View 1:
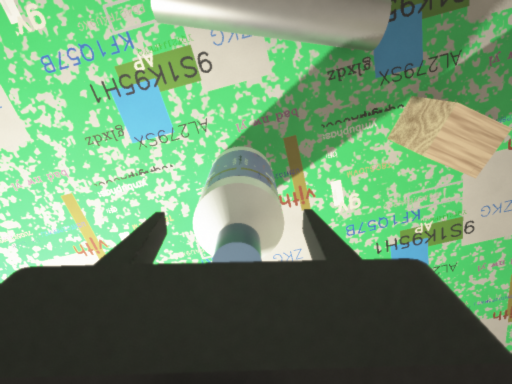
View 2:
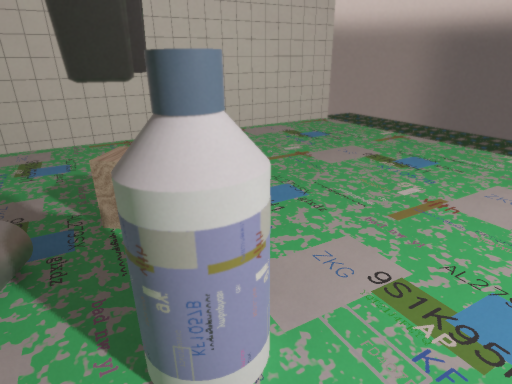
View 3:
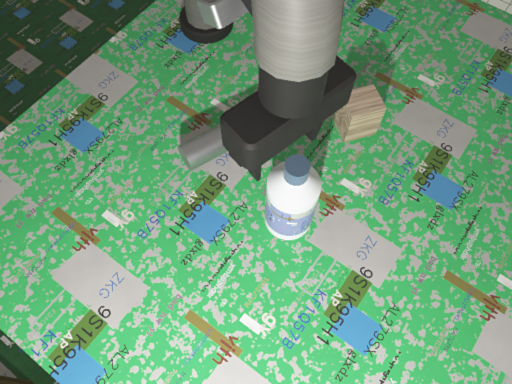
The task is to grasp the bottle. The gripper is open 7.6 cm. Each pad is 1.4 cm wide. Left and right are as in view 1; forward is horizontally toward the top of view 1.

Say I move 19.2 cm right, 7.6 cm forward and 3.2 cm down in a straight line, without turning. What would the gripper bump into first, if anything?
Nothing
